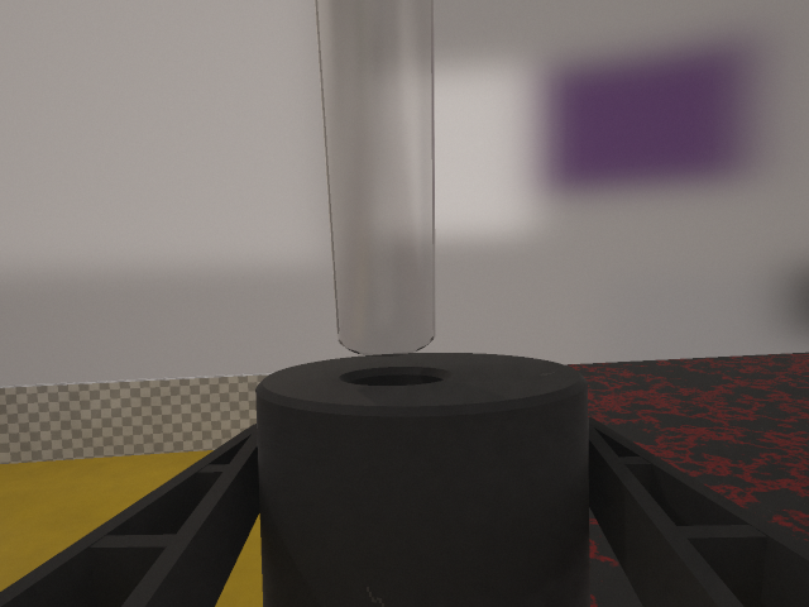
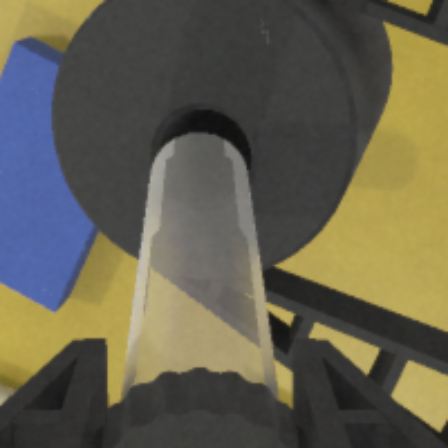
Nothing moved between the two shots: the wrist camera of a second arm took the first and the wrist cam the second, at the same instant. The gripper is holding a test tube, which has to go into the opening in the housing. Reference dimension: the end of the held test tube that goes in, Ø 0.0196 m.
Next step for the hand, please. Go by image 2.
Tilt the test tube's rear end 15° to the left and 5° toward the top of the picture, pivoting on its leading end. Shift the test tube 1.3 mm to the left and 2.2 mm toward the top of the picture. Then push it straight in.
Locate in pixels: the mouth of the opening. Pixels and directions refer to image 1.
(396, 375)
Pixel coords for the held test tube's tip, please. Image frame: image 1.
(386, 338)
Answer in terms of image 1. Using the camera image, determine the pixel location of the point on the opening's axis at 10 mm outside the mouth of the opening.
(394, 326)
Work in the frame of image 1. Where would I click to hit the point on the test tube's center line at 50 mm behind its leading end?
(376, 66)
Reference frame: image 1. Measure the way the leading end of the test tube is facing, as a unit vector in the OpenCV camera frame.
[0.02, 0.95, 0.32]
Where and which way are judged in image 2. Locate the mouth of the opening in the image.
(203, 157)
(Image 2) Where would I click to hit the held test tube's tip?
(199, 177)
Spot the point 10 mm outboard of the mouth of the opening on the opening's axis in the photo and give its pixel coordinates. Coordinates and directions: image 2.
(190, 169)
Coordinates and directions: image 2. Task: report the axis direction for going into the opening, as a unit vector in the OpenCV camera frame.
[0.28, -0.21, 0.94]
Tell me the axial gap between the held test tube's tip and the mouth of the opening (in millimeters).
7.7 mm
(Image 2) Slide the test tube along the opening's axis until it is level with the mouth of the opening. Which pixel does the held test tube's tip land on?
(208, 168)
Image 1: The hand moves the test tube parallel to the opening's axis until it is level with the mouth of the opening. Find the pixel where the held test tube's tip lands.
(387, 377)
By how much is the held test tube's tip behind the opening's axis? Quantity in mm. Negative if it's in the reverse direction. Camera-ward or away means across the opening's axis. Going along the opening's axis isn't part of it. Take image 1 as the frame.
-1.9
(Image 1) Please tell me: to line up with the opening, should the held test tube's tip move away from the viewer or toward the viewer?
away
